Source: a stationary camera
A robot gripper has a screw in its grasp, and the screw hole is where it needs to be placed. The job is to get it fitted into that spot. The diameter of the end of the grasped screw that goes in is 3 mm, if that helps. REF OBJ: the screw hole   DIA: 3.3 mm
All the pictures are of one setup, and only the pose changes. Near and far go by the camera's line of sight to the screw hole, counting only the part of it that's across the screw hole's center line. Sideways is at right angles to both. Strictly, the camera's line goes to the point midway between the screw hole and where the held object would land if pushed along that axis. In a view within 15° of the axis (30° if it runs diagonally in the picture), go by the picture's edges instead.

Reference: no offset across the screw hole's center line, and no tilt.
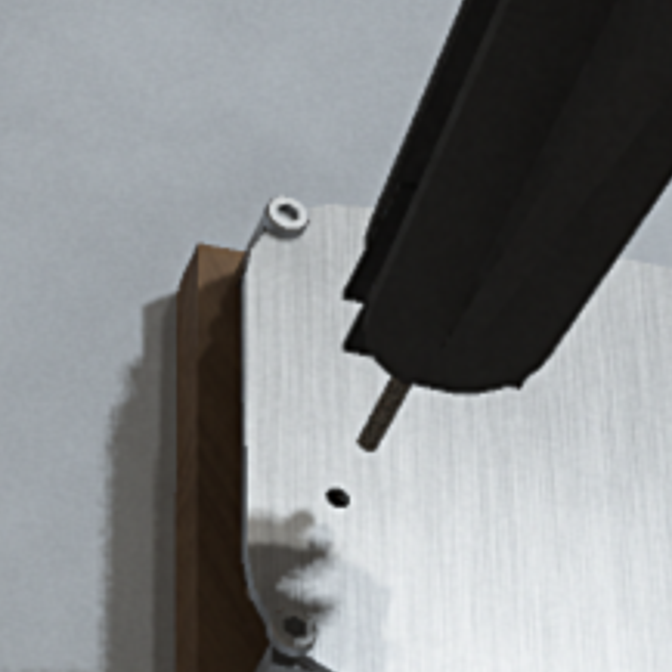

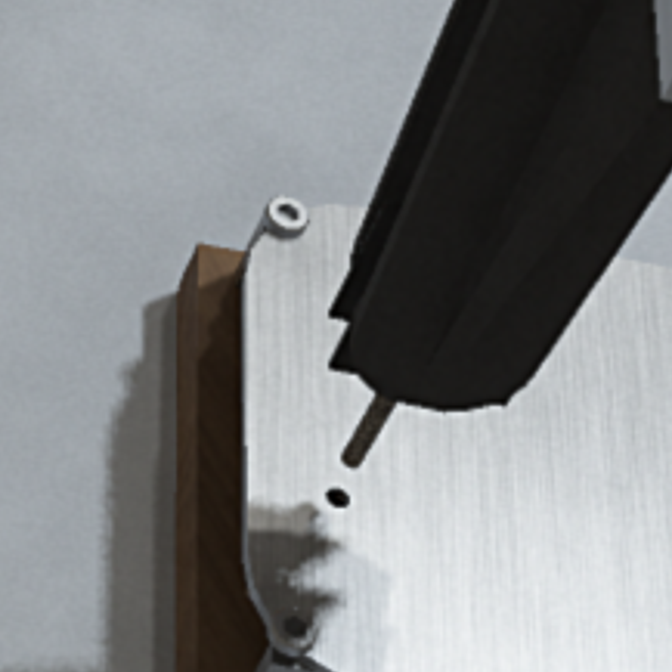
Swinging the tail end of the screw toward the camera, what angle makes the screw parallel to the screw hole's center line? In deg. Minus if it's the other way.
1
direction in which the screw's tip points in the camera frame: [-0.21, 0.65, 0.73]
